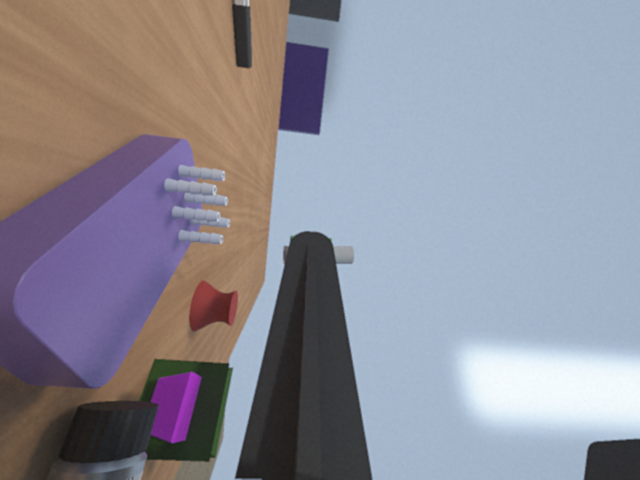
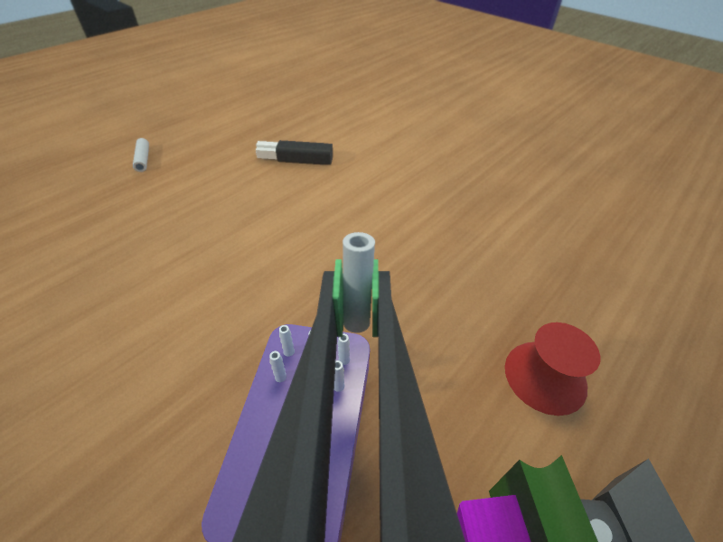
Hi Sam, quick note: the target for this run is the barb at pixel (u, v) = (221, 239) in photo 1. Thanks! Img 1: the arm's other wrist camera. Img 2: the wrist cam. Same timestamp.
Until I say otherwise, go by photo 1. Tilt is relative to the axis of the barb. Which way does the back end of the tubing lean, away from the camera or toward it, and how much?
Away from the camera, 5.1 degrees.

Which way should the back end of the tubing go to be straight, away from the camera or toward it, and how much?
Toward the camera, 5.1 degrees.

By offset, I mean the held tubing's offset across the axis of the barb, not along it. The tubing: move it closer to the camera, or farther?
Closer

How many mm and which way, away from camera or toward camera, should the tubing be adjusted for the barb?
5.4 mm toward the camera.

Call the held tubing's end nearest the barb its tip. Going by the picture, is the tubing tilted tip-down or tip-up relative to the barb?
tip-down

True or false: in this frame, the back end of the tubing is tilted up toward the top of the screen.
True

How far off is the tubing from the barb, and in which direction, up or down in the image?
4.2 mm down

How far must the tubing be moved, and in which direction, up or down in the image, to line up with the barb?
4.2 mm up
